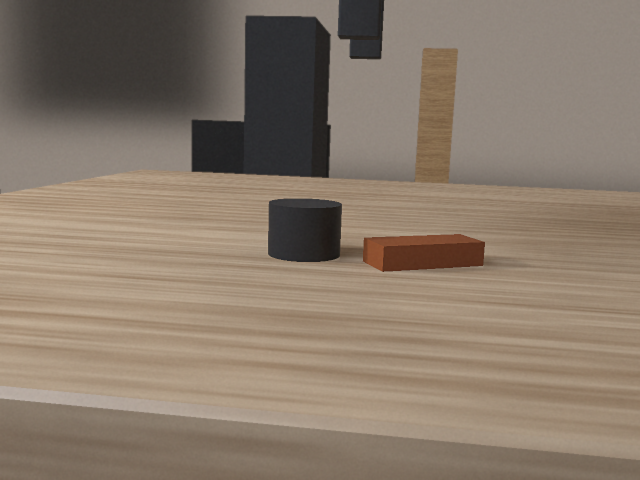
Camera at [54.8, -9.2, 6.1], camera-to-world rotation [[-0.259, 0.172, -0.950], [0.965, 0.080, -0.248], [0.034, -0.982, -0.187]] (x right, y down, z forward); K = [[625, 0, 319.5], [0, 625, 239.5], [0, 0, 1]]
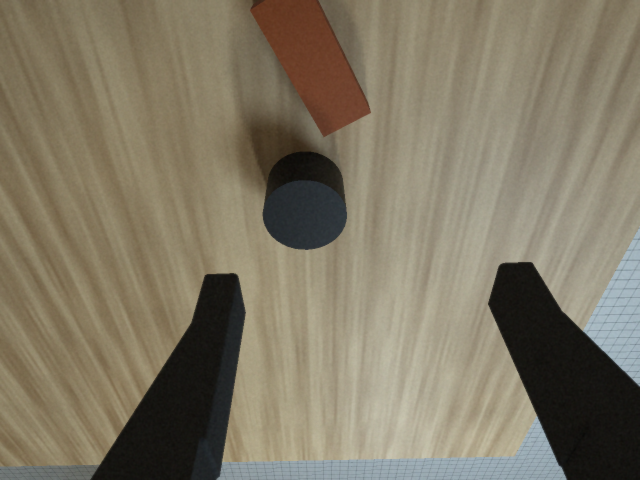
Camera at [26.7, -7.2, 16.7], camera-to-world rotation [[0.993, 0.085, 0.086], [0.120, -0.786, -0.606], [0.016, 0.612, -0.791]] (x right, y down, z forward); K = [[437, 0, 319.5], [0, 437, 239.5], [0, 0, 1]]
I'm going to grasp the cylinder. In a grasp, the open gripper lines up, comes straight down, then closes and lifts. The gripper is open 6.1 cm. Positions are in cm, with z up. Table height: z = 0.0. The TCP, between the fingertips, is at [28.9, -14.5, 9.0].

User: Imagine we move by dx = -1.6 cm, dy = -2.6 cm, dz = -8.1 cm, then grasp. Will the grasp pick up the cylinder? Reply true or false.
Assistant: true

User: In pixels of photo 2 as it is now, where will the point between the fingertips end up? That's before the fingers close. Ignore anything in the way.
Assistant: [299, 197]

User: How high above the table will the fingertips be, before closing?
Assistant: 0.9 cm
